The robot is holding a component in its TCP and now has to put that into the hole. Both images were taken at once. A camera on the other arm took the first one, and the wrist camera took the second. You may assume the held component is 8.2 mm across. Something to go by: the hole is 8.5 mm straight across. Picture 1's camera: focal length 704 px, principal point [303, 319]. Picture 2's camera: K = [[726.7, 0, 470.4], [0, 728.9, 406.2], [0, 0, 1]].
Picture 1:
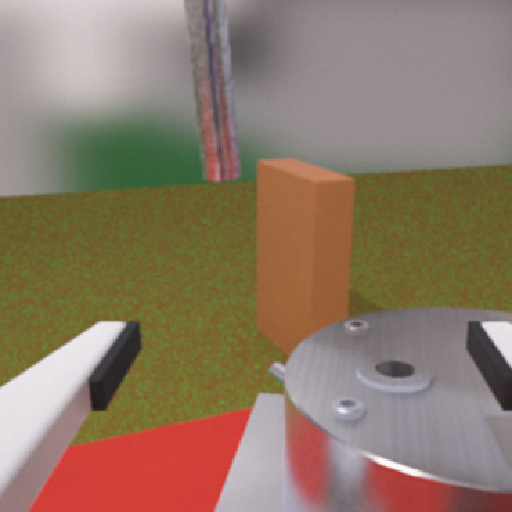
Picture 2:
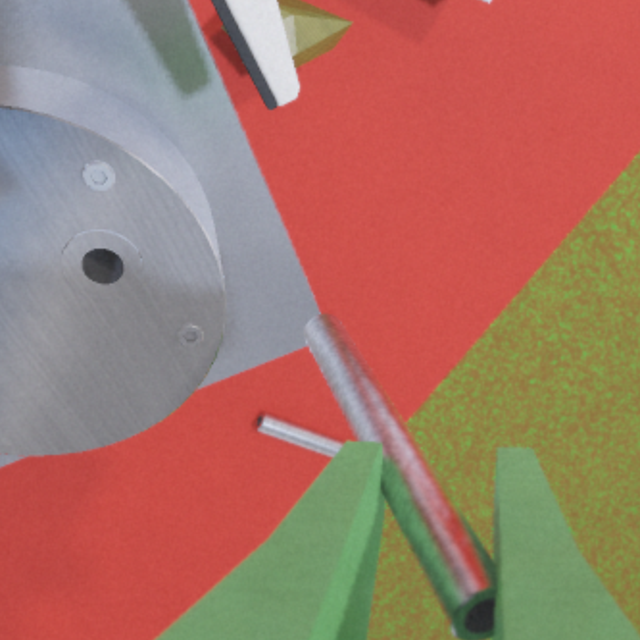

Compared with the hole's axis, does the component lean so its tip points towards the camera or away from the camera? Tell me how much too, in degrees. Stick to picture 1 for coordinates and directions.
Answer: 3 degrees away

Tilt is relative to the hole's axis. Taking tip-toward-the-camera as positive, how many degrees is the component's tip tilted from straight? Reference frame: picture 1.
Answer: -3 degrees

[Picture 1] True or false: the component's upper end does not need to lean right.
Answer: false

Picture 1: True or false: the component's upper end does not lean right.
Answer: true

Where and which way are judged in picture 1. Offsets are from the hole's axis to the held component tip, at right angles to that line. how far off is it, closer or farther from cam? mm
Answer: farther, 19 mm

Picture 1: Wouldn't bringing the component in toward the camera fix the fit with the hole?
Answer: Yes
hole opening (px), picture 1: [395, 369]
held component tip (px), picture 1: [222, 176]
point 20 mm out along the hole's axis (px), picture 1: [402, 278]
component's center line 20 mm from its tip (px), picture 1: [212, 79]
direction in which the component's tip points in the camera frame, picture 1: [0.05, 0.91, 0.41]
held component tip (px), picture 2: [324, 332]
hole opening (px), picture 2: [103, 266]
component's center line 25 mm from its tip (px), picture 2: [355, 387]
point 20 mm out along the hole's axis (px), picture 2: [97, 306]
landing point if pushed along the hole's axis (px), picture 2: [297, 262]
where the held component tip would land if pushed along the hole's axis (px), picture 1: [225, 330]
